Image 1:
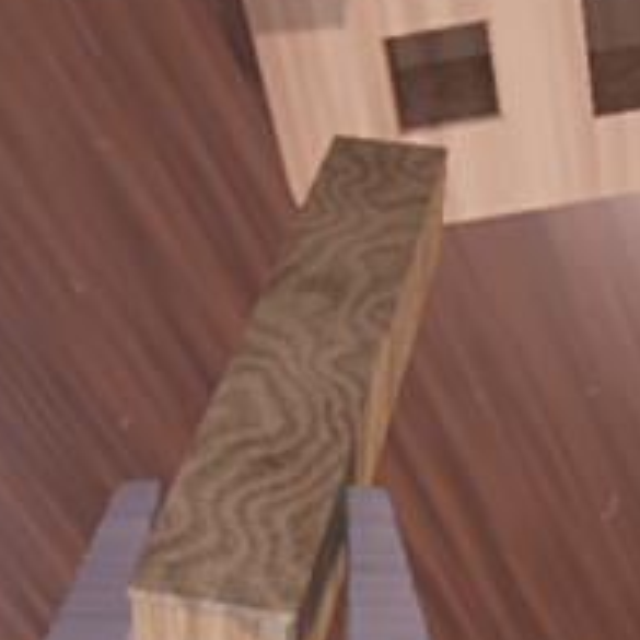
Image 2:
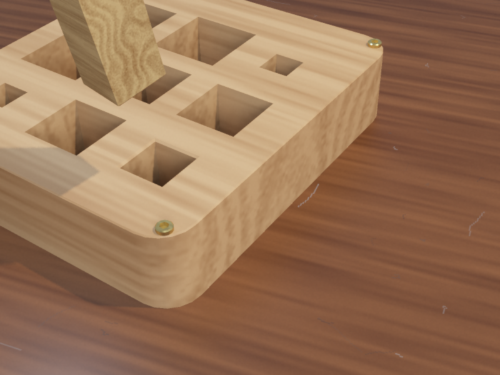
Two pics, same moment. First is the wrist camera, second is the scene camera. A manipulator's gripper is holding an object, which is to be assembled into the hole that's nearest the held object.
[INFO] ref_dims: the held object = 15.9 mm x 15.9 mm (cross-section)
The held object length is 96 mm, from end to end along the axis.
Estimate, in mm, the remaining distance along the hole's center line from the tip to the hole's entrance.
32.1 mm
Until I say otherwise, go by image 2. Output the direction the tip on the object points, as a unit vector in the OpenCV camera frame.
[0.17, 0.69, 0.70]
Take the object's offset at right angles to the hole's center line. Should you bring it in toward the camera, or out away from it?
Out away from it
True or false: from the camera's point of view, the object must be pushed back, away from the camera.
True
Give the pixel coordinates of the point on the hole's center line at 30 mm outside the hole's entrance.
(148, 73)
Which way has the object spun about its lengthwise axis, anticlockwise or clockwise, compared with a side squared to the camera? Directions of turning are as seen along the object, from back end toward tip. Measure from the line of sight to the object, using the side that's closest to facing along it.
anticlockwise
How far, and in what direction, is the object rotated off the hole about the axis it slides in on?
13 degrees clockwise
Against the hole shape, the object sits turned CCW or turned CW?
CW
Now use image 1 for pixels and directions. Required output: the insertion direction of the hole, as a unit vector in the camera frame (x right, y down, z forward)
[0.01, -0.61, 0.79]
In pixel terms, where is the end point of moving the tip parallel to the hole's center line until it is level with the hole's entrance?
(386, 88)
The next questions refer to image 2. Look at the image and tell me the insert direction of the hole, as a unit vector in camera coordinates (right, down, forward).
[0.02, 0.78, 0.63]
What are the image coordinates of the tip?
(125, 81)
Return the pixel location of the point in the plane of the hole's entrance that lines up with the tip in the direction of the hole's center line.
(138, 177)
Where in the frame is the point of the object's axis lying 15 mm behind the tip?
(108, 34)
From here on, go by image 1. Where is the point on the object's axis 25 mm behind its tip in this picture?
(356, 279)
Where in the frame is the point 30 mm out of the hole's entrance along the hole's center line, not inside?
(452, 171)
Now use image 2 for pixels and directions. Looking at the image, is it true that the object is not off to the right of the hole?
Yes
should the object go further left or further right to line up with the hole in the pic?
further right
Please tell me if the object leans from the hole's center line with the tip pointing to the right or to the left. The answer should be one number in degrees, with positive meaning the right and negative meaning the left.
10
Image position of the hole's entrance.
(158, 161)
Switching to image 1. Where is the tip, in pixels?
(389, 189)
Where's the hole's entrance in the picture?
(442, 78)
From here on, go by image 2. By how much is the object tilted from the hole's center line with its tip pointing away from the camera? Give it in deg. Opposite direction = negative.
5
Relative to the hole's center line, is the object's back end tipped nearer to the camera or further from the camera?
nearer
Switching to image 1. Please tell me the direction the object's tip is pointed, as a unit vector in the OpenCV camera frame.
[0.20, -0.58, 0.79]
